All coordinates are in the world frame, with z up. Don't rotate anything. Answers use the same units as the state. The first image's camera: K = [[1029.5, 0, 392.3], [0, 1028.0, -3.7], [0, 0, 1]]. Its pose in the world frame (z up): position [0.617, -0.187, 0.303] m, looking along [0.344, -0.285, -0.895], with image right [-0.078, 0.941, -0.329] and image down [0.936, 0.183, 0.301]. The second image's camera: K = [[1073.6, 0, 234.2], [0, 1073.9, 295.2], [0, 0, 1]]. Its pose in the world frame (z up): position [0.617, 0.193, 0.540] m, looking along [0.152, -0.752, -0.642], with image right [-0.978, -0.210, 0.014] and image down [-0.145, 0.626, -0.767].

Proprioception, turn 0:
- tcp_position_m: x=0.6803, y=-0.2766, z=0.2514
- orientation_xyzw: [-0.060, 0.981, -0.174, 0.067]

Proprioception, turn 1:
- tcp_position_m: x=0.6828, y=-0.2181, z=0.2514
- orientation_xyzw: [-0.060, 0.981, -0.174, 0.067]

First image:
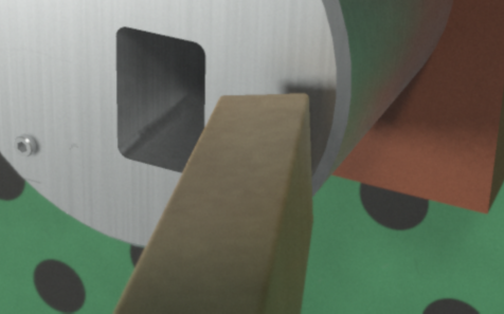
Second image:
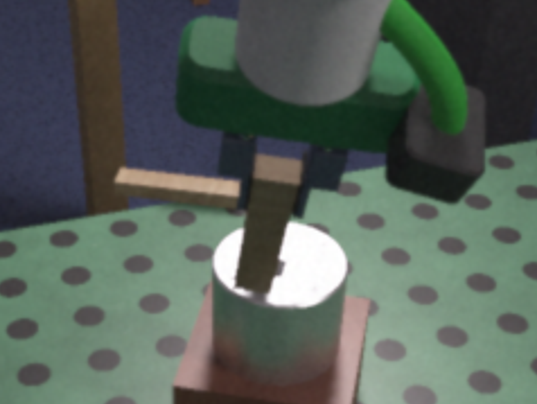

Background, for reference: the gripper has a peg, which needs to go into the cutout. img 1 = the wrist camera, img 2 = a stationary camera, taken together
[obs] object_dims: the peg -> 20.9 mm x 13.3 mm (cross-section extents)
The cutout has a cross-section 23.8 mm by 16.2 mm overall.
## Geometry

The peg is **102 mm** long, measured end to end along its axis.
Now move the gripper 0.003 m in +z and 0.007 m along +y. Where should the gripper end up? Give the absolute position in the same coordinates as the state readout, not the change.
x=0.6828, y=-0.2111, z=0.2544
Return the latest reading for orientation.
[-0.060, 0.981, -0.174, 0.067]
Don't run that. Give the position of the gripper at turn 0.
x=0.6803, y=-0.2766, z=0.2514
